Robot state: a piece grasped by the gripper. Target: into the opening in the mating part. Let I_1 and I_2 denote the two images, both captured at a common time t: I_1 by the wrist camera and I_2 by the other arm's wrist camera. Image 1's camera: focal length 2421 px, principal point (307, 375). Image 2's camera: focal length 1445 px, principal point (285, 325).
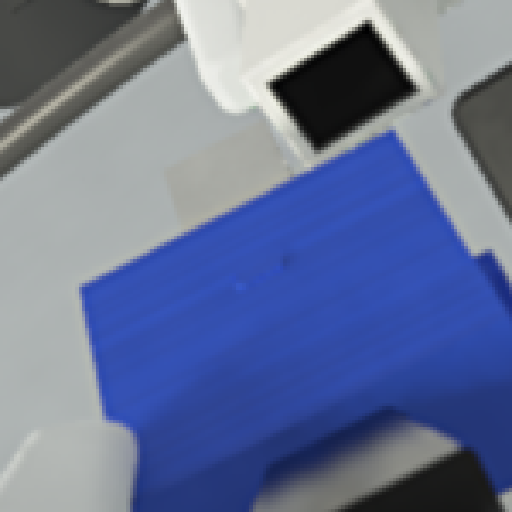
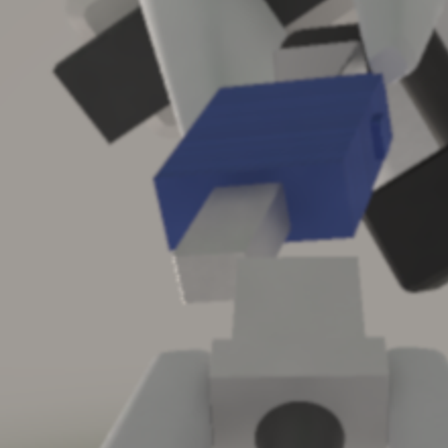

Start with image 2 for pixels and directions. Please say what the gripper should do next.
Swing the piece's rear end 12 degrees left, pivoting on its leading end. Roll it 9 degrees counterclockwise, as seen from its rear end. Move the piece 8.6 mm right and 1.7 mm towards the camera. Then push it straight in.

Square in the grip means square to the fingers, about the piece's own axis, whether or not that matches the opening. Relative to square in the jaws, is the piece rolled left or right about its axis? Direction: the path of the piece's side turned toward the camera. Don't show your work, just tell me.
right

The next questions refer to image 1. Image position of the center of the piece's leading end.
(230, 176)

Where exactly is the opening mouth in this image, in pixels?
(342, 87)

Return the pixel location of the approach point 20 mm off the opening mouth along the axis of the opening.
(343, 213)

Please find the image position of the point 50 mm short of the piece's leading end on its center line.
(354, 489)

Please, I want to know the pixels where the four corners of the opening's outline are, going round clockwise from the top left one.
(270, 84), (368, 24), (414, 89), (317, 148)

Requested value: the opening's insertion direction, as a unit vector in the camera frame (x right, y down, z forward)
[0.01, -0.51, 0.86]

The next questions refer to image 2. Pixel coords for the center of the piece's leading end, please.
(213, 278)

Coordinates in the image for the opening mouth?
(298, 297)

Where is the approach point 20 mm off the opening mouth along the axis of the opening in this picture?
(297, 212)

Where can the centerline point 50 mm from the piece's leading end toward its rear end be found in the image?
(307, 110)

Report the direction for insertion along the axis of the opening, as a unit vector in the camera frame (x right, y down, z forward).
[0.00, 0.49, -0.87]

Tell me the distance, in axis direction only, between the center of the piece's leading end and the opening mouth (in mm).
6.7 mm

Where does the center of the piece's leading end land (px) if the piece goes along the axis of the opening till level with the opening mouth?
(210, 309)

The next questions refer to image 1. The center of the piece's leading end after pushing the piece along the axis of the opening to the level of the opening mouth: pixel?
(234, 136)
